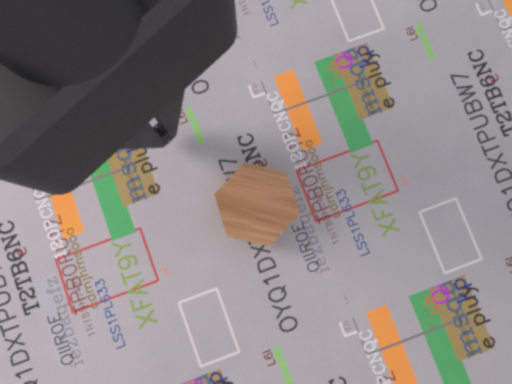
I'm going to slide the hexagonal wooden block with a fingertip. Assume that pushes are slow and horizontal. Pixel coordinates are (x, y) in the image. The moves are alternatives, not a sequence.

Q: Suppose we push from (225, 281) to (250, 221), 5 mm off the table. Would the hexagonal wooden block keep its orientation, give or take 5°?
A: Yes.

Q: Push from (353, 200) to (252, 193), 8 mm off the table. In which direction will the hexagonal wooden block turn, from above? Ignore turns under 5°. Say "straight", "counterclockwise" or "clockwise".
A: counterclockwise

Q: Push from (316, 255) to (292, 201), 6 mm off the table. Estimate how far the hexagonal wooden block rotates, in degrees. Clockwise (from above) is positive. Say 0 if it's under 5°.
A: -19

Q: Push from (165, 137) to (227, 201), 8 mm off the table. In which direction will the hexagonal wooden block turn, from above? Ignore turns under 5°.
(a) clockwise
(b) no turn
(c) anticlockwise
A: c

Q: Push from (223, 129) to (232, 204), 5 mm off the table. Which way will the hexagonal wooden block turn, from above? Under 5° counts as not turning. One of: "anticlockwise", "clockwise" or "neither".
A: anticlockwise
